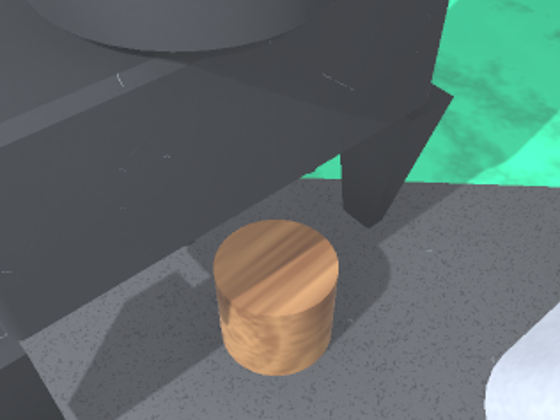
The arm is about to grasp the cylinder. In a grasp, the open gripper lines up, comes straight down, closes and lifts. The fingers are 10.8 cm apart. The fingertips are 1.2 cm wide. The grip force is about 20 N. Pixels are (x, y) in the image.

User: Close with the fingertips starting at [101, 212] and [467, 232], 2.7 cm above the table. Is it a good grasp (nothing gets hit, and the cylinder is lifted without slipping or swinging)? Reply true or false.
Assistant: false
